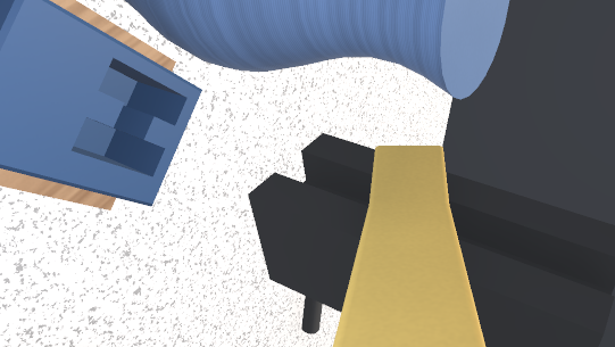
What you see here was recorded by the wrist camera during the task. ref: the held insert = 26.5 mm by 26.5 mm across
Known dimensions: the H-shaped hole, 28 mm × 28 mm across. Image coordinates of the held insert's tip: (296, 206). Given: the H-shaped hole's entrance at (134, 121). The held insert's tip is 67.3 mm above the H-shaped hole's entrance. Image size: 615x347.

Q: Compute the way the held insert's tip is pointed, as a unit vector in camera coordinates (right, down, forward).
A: [-0.88, -0.31, 0.36]

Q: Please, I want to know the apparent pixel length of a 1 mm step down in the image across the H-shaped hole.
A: 3.3

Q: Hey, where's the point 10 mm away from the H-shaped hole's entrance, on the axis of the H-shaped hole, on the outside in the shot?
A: (157, 130)

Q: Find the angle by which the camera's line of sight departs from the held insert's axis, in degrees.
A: 58

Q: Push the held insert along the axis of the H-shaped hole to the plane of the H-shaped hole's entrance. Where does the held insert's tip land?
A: (115, 134)

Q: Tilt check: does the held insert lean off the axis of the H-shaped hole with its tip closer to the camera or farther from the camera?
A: Closer

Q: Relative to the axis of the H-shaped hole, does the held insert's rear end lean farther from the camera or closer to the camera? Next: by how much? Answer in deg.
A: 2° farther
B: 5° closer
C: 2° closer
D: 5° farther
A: A

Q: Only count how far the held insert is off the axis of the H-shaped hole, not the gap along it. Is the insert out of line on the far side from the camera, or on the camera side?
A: On the camera side, 4.0 mm.

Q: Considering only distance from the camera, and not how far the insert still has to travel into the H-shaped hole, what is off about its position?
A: It is too close to the camera

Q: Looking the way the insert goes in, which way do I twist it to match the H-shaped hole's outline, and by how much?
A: Counterclockwise, 41°

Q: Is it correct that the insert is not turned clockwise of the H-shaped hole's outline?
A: No

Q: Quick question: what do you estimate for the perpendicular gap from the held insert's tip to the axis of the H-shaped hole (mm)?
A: 6.8
